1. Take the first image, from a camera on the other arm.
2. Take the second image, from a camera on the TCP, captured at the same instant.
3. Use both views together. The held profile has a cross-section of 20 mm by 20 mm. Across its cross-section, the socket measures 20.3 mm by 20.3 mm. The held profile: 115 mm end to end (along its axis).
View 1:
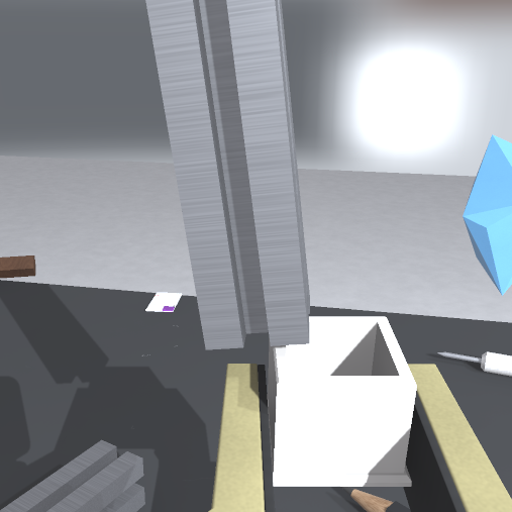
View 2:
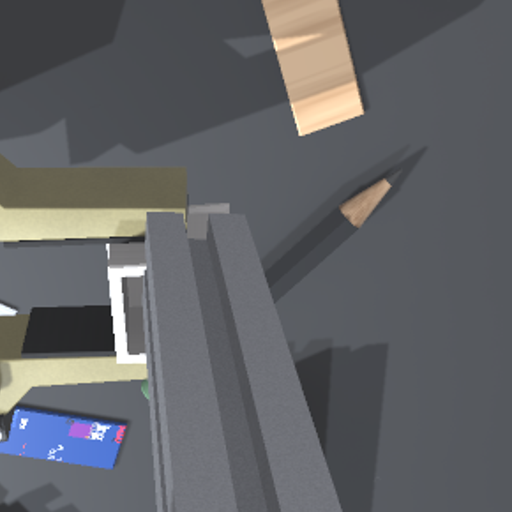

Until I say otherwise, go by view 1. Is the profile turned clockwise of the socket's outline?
Yes.
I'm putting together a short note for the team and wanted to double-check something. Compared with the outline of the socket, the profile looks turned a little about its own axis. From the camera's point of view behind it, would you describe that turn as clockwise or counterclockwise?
Clockwise
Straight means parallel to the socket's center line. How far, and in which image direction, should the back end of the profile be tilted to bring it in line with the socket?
8° to the right
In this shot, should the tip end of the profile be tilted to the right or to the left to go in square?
It should be tilted to the left.
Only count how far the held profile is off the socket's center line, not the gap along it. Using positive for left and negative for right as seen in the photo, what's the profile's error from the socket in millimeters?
+15.6 mm
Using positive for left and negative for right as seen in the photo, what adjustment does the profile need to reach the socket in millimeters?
-15.6 mm
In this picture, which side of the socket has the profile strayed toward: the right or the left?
It has strayed toward the left.
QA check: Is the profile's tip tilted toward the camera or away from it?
The tip is tilted 2° toward the camera.
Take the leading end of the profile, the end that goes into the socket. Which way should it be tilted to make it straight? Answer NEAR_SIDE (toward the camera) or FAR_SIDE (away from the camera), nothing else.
FAR_SIDE
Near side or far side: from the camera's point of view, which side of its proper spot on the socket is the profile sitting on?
Far side
